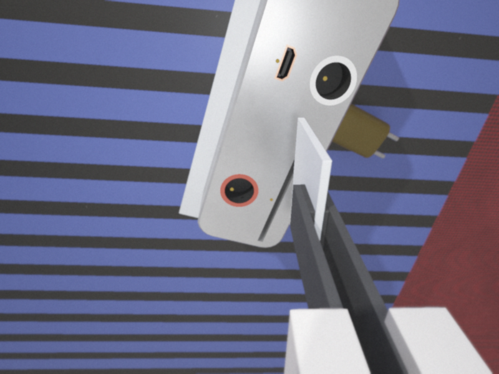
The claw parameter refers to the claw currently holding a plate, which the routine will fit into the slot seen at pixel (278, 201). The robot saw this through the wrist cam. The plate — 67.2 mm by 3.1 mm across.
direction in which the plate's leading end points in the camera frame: [-0.01, -0.49, 0.87]
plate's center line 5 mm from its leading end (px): (297, 180)
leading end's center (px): (296, 176)
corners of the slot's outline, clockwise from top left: (297, 152), (303, 154), (262, 241), (257, 240)
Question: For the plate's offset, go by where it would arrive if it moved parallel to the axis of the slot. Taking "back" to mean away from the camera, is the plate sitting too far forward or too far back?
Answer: too far forward
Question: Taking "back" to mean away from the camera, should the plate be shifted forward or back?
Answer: back
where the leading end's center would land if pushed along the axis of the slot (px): (293, 170)
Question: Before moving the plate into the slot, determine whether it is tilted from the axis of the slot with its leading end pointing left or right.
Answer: right
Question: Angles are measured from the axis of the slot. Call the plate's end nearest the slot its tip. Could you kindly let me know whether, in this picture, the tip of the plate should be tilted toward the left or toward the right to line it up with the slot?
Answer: The tip should be tilted toward the left.
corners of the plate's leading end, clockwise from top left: (297, 117), (304, 117), (294, 223), (289, 223)
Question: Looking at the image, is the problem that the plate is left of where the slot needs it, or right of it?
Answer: It's right of it.
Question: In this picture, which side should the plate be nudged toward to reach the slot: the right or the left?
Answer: It should be nudged toward the left.
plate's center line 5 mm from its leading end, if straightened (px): (297, 180)
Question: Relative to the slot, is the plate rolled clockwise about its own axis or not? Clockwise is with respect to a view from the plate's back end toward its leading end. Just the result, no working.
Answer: no
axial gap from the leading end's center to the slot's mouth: 7.1 mm
